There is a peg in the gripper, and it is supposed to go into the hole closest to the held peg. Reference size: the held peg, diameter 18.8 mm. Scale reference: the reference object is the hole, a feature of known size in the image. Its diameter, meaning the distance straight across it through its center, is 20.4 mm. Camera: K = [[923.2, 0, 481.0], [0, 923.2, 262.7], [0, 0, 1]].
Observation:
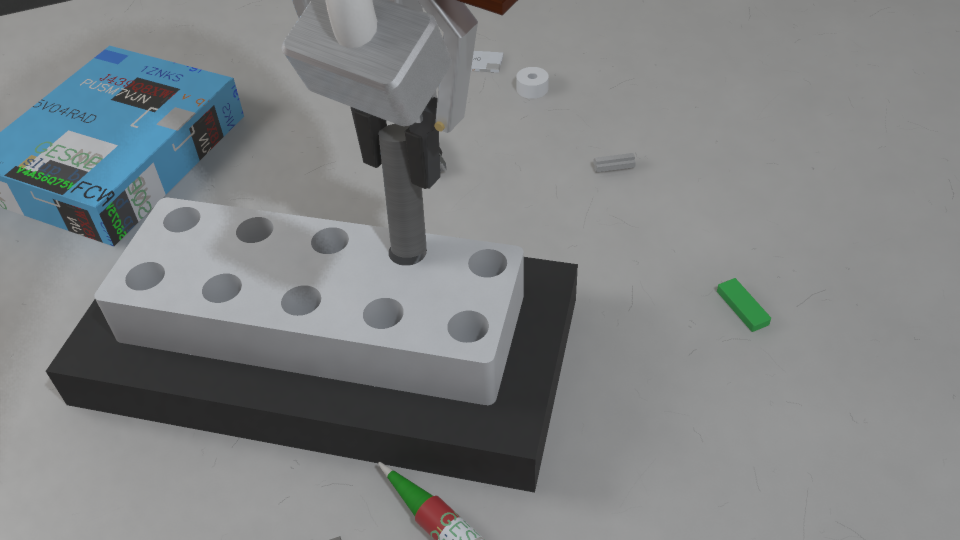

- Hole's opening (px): x=407, y=251
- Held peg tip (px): x=408, y=247
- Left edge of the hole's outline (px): x=388, y=254
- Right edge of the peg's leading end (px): x=426, y=245
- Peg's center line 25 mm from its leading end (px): x=405, y=207
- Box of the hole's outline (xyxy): [388, 238, 426, 265]
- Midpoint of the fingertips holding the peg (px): x=401, y=168
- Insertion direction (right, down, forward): [0.04, 0.69, 0.72]
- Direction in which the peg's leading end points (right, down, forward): [0.03, 0.80, 0.59]
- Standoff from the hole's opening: 4 mm
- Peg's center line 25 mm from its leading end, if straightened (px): x=404, y=212
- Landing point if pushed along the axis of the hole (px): x=409, y=251
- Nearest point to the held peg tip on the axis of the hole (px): x=406, y=247
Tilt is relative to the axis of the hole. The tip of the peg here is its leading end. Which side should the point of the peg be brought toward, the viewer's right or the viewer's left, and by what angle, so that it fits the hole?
The viewer's right, 1.8°
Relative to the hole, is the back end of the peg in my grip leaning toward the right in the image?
Yes
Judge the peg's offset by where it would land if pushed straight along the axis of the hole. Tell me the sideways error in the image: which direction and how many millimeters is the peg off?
Right, 1 mm
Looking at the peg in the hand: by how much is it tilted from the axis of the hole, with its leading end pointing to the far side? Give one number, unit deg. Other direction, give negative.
-9.9
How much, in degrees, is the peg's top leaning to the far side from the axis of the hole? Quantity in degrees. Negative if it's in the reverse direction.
9.9
